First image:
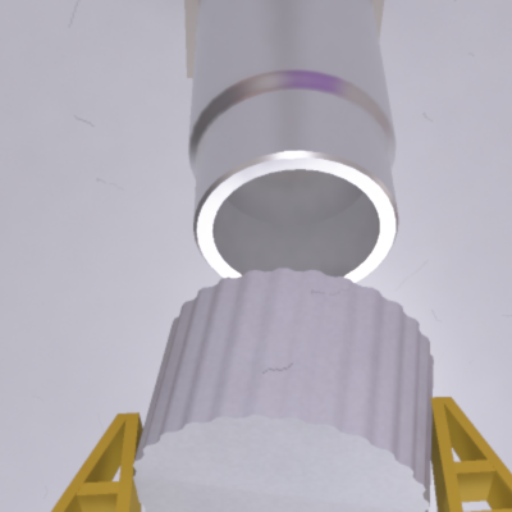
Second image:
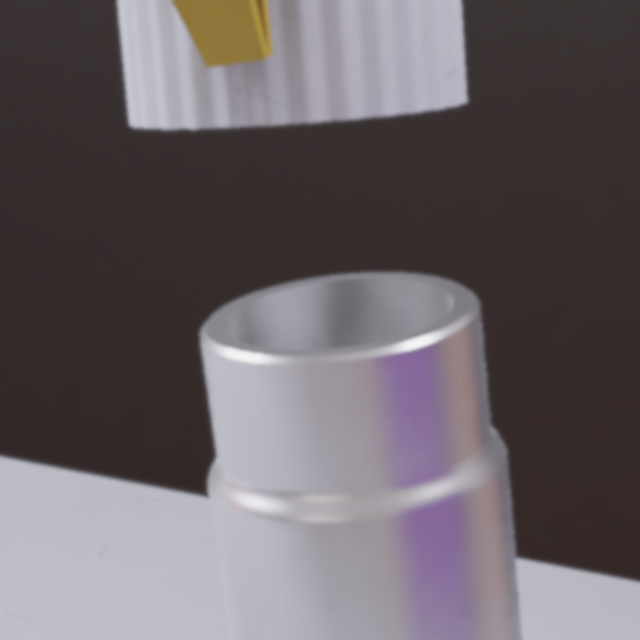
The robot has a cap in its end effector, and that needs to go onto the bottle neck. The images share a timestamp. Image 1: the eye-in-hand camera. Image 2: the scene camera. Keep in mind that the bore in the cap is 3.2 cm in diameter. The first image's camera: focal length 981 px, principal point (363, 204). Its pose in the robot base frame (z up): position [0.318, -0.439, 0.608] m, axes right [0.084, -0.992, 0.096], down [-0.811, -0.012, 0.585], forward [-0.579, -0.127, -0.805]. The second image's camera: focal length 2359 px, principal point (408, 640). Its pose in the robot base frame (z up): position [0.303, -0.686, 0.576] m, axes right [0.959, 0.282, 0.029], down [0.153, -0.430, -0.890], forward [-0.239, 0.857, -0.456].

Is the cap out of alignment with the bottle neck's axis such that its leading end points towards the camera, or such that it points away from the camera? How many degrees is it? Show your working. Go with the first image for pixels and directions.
Leading end at (301, 358)
20 mm back along its center line: (281, 488)
If it were straight, that would be at (307, 489)
The difference has a component of 0.0 px towards the camera
At about 4.31 px/mm, that's 0.0 / 4.31 = 0.0 mm
Its back end leans asin(0.0 / 20) = 0° that way
=> 0 deg
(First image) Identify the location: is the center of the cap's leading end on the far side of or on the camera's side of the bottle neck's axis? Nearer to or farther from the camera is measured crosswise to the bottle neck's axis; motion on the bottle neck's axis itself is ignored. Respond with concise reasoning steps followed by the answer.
The first image: leading end at (301, 358), bottle neck at (297, 232)
The second image: leading end at (298, 112), bottle neck at (339, 312)
Let g be the gap along the axis, d the offset away from the first image's camera, and s the offset to the right in the first image
s ≈ -0.3 mm
In the first image it looks 17.2 mm out along the axis: 0.71 g + 0.71 d = 17.2
In the second image it looks -1.8 mm across the axis (right is positive): -0.97 d - 0.26 s = -1.8
Solving: g = 22.3 mm, d = 1.9 mm
=> Far side
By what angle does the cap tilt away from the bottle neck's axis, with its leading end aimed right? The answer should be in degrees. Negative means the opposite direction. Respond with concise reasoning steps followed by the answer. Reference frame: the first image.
Leading end at (301, 358)
20 mm back along its center line: (281, 488)
If it were straight, that would be at (307, 489)
The difference has a component of 25.8 px left
At about 8.21 px/mm, that's 25.8 / 8.21 = 3.1 mm
Its back end leans asin(3.1 / 20) = 9° that way, so its leading end points right
=> 9
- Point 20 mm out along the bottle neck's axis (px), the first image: (302, 335)
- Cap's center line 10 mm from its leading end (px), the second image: (291, 16)
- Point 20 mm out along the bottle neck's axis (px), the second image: (318, 134)
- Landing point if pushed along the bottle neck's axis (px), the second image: (322, 312)
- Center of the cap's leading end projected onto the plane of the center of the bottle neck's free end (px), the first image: (295, 241)
